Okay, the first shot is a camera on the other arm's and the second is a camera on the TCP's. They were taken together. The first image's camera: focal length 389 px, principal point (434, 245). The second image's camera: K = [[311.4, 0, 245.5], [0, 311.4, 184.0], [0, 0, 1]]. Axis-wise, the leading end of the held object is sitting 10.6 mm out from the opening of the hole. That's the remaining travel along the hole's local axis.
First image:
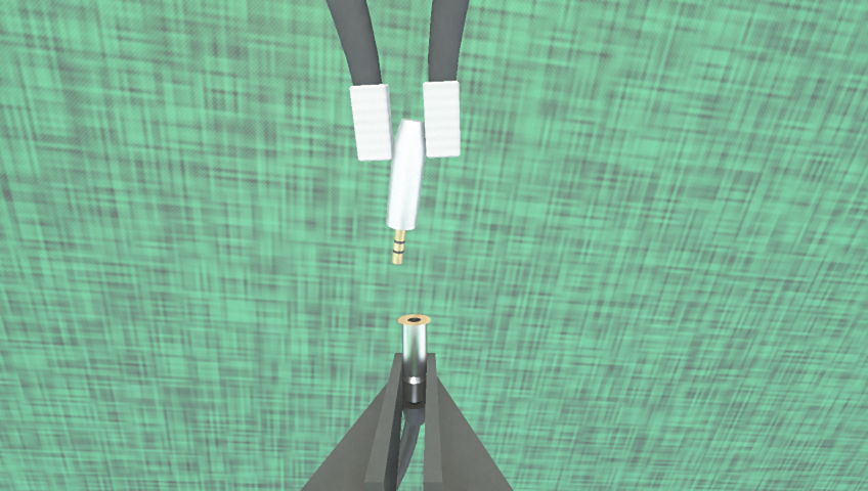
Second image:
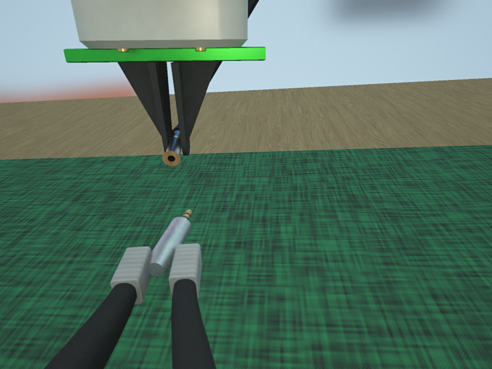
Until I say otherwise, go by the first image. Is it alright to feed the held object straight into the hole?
Not yet. Swing the held object's back end 6.8 deg to the left and 15.2 deg further from the camera, pivoting on its tip. Shift the held object 5.0 mm to the right and 26.2 mm nearer to the camera. Then push it straight in.
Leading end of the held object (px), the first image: (396, 262)
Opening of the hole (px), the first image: (414, 319)
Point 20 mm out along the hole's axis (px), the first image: (413, 247)
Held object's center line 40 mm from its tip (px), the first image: (410, 141)
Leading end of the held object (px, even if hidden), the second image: (189, 211)
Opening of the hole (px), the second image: (171, 158)
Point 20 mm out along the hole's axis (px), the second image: (164, 183)
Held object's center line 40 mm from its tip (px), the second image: (161, 259)
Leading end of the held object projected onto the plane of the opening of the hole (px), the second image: (191, 198)
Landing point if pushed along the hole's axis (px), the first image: (397, 293)
